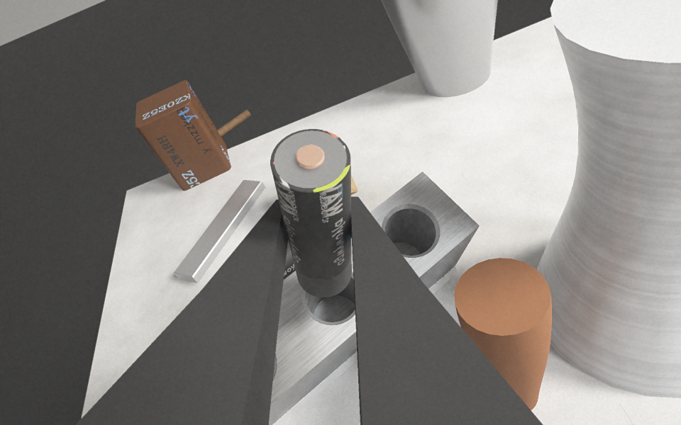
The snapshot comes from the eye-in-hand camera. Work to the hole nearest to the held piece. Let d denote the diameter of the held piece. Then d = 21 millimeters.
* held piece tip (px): x=324, y=272
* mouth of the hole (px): x=332, y=294
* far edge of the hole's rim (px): x=327, y=269
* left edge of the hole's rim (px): x=305, y=299
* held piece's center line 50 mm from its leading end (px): x=315, y=200
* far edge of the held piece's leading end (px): x=319, y=248
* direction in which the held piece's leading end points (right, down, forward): [0.02, 0.53, 0.85]
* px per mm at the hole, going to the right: 2.4
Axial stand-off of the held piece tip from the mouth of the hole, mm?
Hard to tell when looking along the axis: roughly 10 to 31 mm. A side view would settle it.
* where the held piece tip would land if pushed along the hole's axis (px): x=326, y=285
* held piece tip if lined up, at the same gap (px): x=330, y=281
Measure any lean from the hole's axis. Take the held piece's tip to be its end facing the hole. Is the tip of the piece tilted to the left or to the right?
The tip is tilted to the left.
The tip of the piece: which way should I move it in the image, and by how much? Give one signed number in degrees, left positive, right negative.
-2°
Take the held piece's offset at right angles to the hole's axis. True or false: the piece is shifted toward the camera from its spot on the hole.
False
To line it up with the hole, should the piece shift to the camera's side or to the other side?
the camera's side
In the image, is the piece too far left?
Yes
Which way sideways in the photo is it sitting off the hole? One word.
left
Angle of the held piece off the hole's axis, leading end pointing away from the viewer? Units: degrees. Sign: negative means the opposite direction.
-7
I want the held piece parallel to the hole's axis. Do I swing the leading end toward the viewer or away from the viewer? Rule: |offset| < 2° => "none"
away
